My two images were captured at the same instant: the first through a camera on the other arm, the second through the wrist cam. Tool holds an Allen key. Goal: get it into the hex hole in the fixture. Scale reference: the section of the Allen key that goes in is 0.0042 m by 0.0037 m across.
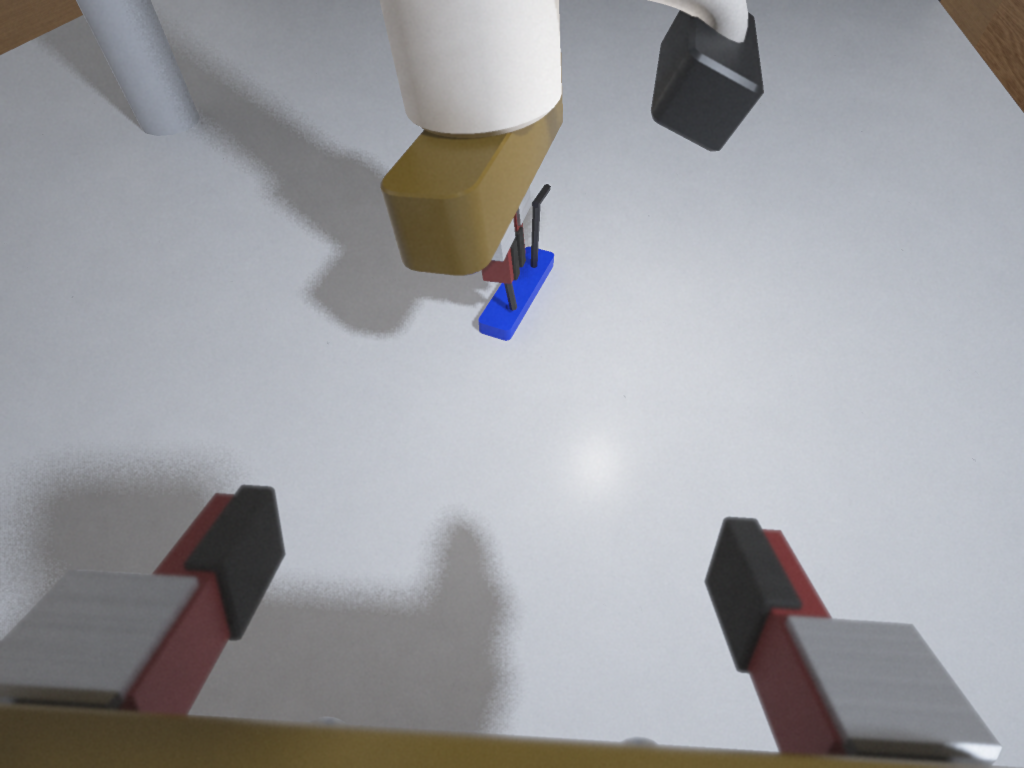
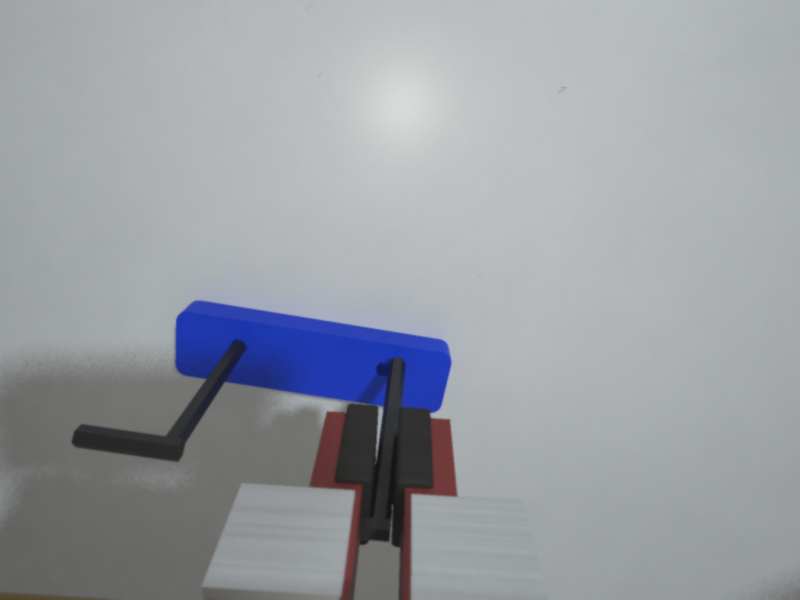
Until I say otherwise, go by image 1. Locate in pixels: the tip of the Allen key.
(513, 308)
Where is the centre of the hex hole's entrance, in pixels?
(508, 306)
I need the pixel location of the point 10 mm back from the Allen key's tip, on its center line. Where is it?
(510, 293)
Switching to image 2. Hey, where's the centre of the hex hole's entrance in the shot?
(383, 369)
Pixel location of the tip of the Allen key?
(397, 362)
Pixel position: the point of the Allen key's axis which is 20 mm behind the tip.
(391, 419)
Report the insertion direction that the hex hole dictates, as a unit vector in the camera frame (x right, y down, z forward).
[0.01, -0.36, 0.93]
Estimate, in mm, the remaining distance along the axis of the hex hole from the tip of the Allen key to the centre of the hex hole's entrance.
3 mm
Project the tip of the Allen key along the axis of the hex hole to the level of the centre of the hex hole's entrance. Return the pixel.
(397, 357)
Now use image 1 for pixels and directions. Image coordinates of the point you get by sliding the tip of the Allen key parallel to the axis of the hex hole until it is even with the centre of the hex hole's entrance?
(513, 312)
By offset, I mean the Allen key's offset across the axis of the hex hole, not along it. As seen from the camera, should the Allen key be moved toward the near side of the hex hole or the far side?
far
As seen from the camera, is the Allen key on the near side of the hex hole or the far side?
near
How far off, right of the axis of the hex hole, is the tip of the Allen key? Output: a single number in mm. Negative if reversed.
3
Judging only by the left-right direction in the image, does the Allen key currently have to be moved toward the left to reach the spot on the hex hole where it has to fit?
Yes
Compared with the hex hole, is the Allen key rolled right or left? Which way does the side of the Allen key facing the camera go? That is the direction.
Right
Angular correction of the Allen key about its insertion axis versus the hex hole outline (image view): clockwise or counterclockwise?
clockwise
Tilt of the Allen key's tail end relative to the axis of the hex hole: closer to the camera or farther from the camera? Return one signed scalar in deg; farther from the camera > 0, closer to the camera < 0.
6
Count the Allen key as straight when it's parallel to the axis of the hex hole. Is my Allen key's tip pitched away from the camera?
No.
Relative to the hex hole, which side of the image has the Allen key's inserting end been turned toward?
Right
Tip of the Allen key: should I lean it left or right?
Left.
